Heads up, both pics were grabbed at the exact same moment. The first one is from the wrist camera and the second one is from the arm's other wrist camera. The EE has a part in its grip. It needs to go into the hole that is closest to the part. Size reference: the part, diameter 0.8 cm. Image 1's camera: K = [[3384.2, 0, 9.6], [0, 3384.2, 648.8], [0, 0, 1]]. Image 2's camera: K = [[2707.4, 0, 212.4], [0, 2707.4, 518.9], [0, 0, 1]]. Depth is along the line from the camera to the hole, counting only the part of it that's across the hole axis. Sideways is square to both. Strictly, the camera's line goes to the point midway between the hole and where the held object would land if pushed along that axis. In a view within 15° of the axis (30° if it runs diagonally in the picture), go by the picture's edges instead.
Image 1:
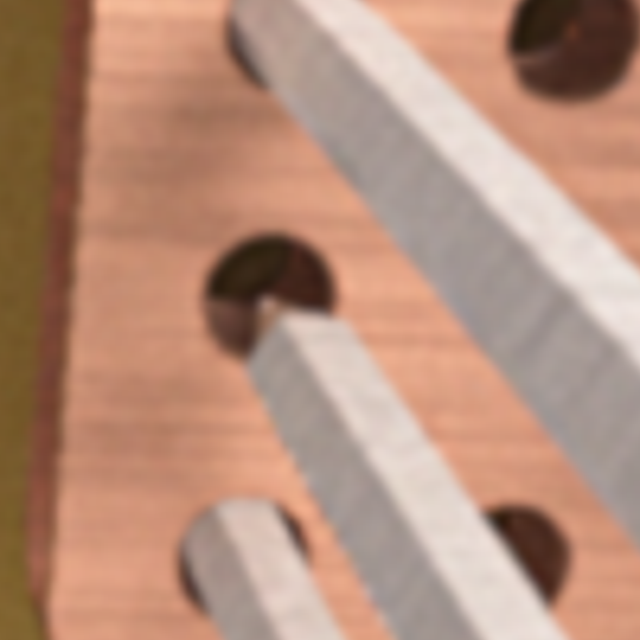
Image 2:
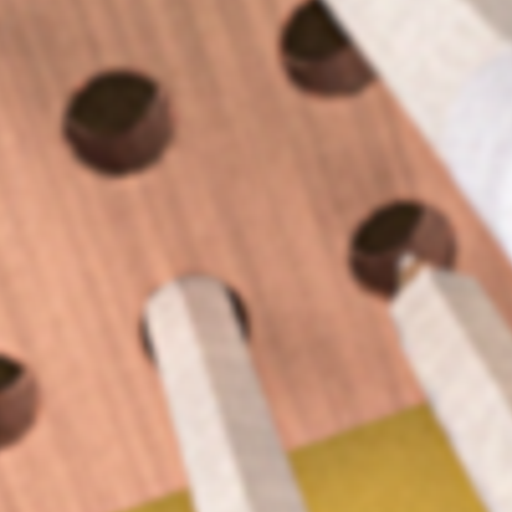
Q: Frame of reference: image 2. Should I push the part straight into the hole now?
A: Yes. It's lined up and straight, so slide it straight in.

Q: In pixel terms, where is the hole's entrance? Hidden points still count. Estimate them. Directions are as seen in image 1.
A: (269, 300)

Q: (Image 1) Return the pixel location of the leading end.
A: (266, 306)

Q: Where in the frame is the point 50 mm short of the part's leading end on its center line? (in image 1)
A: (432, 572)

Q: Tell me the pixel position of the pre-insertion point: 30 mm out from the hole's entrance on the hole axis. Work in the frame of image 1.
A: (359, 443)

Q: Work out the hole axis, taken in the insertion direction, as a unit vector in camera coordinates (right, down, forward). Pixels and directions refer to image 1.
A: [-0.10, -0.37, 0.92]

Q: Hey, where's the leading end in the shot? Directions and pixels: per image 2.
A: (407, 262)

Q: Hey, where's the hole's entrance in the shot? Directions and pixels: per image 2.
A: (403, 253)

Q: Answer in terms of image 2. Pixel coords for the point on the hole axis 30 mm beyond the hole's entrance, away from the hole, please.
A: (472, 369)

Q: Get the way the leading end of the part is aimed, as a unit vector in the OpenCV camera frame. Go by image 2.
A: [-0.10, -0.37, 0.92]

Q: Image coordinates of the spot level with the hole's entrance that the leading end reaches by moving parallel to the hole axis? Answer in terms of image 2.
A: (405, 257)

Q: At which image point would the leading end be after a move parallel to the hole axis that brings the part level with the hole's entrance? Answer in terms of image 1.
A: (263, 301)

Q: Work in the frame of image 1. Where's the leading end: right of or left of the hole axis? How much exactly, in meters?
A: left, 0.0004 m
